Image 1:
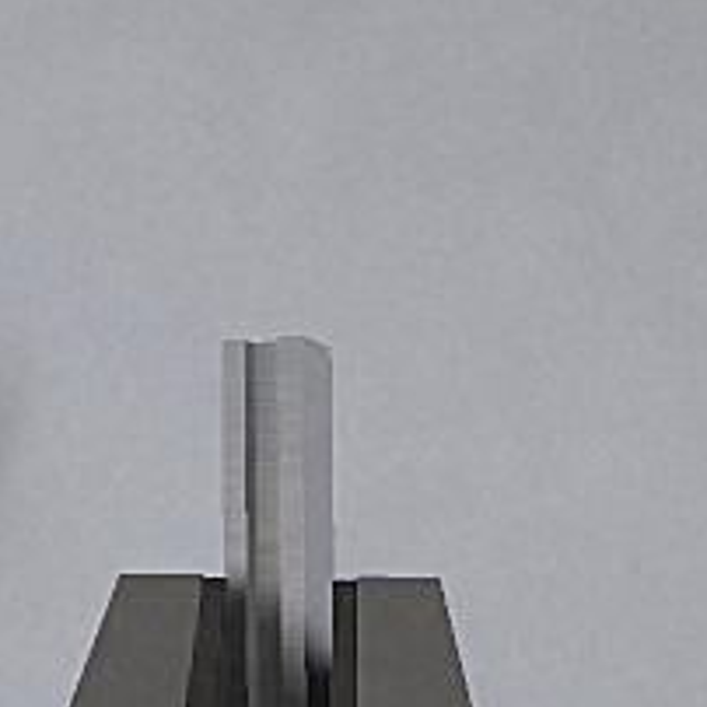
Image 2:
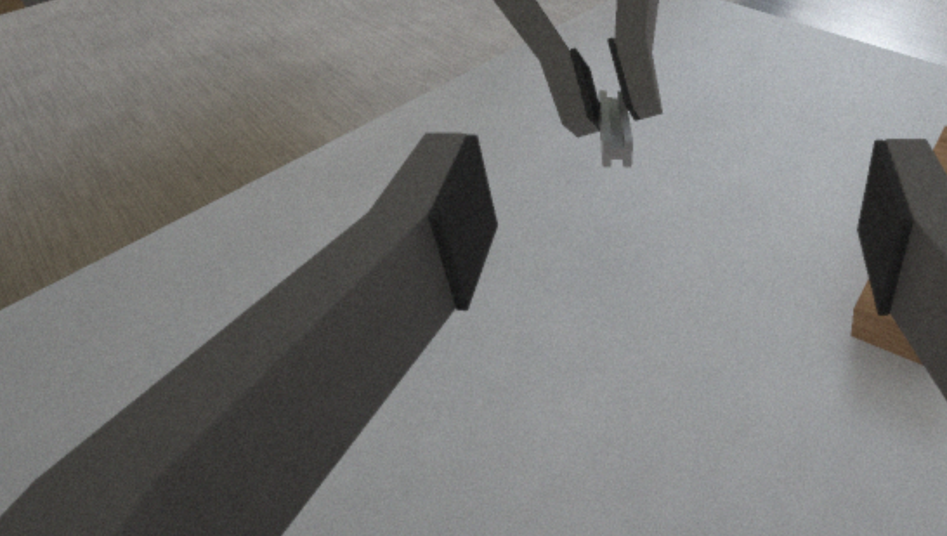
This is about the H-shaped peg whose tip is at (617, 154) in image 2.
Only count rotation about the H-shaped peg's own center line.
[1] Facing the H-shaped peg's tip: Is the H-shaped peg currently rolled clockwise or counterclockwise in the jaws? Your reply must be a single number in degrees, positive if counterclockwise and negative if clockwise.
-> -20

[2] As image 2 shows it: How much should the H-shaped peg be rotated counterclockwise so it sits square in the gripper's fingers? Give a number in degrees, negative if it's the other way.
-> 20
